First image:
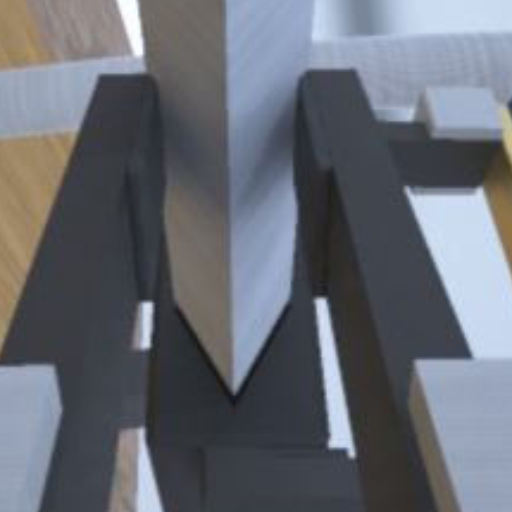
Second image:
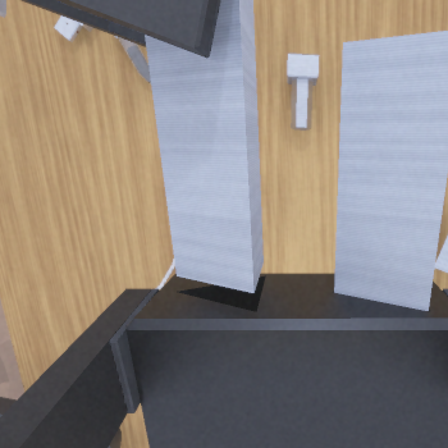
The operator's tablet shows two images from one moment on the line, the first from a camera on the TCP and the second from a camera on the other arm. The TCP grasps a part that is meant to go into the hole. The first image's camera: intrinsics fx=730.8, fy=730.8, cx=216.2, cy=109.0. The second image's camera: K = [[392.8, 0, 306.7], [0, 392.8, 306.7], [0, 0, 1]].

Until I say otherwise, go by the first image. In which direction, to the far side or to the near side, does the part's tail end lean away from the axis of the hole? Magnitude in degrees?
0 deg

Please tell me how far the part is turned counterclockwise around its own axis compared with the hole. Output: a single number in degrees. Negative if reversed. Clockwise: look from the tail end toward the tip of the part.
0
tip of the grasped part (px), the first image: [232, 327]
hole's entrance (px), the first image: [232, 338]
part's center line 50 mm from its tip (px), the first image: [229, 197]
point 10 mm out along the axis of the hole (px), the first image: [232, 317]
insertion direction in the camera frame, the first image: [0.03, 0.70, 0.71]
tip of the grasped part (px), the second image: [231, 276]
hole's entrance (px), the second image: [233, 291]
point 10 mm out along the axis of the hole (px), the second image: [230, 259]
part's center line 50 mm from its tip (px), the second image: [217, 83]
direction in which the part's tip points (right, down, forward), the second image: [-0.01, 0.92, 0.40]
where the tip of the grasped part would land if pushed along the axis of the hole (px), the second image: [233, 291]
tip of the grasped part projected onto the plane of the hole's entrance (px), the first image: [232, 338]
